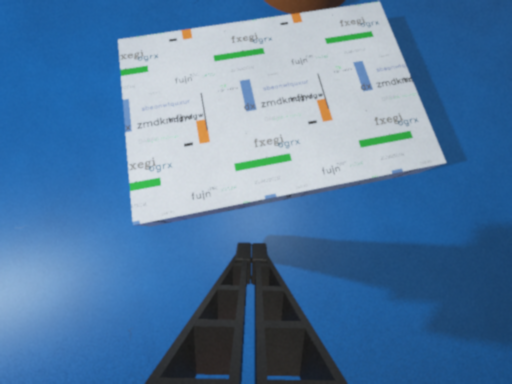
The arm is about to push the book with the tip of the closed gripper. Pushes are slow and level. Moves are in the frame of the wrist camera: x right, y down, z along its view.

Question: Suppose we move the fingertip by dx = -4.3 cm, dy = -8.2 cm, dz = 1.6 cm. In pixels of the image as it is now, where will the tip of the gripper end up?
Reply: [186, 122]

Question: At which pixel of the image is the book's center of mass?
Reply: [271, 107]

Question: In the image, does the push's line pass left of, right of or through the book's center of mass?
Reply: Left of it

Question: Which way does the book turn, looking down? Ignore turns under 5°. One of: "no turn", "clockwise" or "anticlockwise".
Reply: clockwise
